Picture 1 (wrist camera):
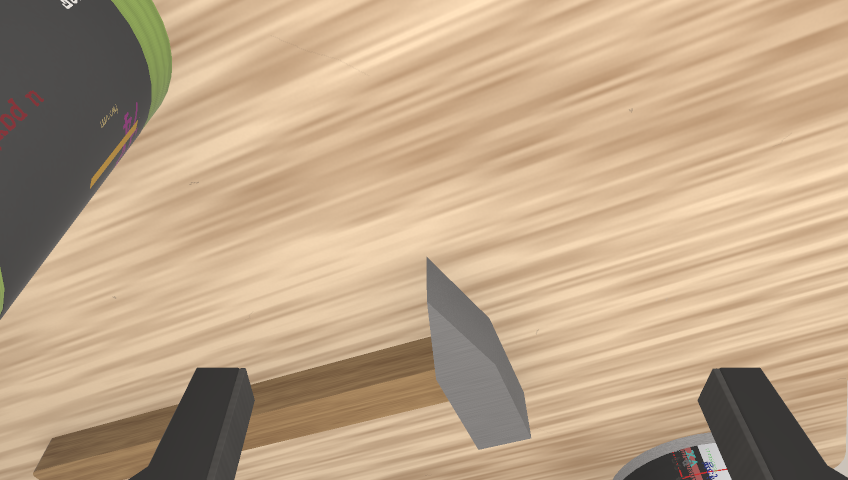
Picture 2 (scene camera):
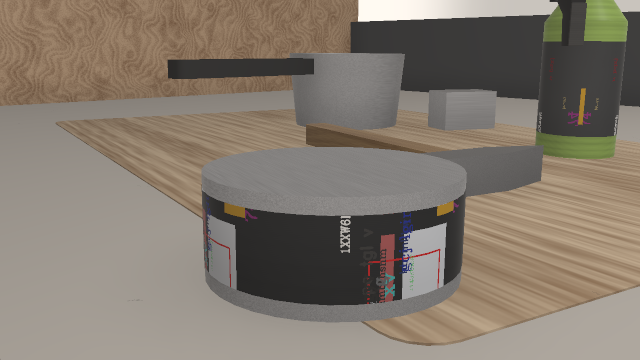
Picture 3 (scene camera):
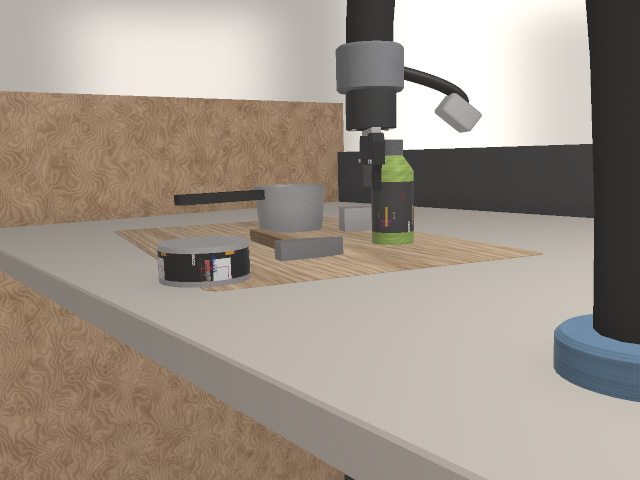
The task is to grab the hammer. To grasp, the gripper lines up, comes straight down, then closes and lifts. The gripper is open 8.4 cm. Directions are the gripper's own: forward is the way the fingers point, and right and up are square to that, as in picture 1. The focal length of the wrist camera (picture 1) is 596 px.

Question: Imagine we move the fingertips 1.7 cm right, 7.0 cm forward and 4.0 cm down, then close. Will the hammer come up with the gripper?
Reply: Yes.

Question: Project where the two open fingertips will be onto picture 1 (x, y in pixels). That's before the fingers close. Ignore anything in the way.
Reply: (373, 285) and (636, 286)

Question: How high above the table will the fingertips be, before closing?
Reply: 0.5 cm

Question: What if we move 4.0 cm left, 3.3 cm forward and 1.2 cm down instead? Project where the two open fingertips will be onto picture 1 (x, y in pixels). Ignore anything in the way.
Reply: (124, 304) and (474, 304)

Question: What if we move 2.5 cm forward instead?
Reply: (276, 289) and (661, 290)

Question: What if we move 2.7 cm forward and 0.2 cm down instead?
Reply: (280, 292) and (656, 292)
